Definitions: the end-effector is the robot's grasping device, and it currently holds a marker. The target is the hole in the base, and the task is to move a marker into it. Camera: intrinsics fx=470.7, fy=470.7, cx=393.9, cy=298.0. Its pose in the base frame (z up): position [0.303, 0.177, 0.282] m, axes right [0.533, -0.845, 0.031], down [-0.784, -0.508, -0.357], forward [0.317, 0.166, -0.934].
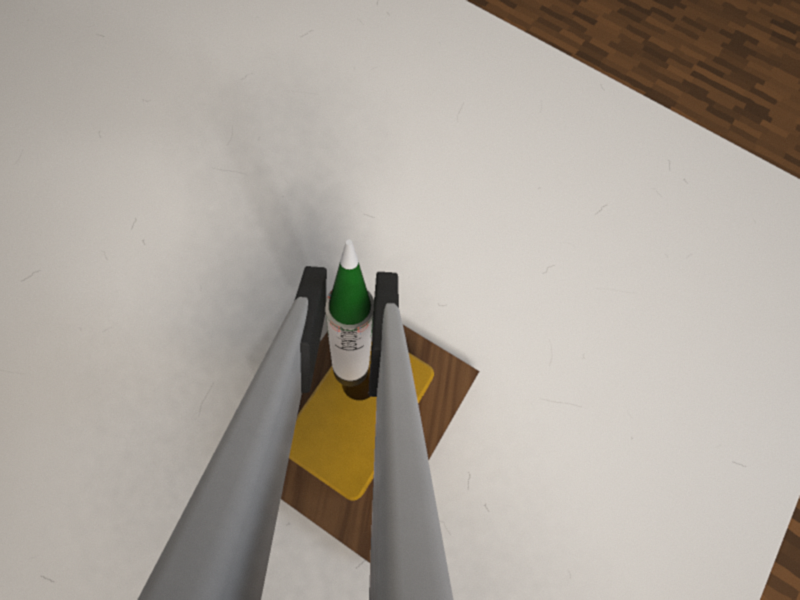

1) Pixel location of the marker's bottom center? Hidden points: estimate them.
(350, 369)

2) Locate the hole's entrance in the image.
(359, 382)

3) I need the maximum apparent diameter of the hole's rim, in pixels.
37 px

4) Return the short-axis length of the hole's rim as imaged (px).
36 px

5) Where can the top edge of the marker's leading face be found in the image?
(351, 355)

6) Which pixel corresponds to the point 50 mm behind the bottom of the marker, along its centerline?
(350, 333)

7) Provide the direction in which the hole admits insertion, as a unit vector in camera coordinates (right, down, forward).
[-0.03, 0.36, 0.93]

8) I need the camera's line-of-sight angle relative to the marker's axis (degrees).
16°

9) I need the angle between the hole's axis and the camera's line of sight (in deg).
11°

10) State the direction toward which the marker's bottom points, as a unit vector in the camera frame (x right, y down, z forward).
[-0.08, 0.42, 0.90]

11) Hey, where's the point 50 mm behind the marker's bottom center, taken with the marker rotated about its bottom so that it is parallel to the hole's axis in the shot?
(343, 342)

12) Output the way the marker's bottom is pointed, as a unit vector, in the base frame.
[-0.09, 0.00, -1.00]

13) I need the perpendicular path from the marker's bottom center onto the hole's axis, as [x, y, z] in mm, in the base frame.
[-1.4, -5.9, 0.0]

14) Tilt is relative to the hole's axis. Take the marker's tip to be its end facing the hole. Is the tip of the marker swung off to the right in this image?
No.

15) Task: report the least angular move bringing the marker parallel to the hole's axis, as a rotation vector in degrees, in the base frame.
[0, -5, 0]

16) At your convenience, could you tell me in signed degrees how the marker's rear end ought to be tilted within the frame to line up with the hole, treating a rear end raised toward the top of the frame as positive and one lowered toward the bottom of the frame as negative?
-4°

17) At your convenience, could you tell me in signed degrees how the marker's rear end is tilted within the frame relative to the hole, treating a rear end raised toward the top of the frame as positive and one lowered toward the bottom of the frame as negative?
+4°

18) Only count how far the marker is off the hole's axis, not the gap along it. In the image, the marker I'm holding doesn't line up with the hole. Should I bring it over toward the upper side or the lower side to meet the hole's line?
lower
